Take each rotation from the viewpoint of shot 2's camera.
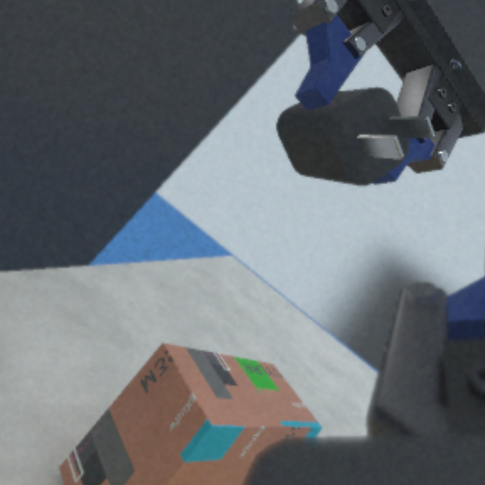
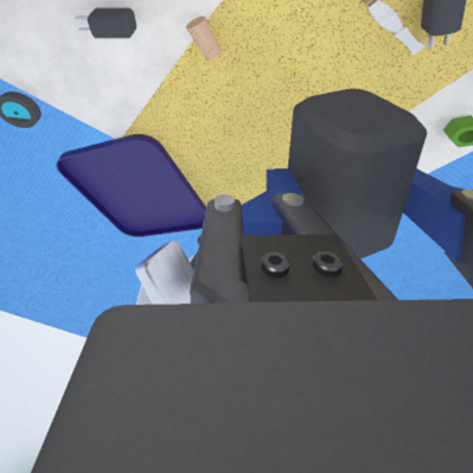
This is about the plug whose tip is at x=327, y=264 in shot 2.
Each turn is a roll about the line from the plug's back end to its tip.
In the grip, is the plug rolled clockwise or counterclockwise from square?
counterclockwise
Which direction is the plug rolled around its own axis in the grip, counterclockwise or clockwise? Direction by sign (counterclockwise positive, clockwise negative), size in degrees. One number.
20
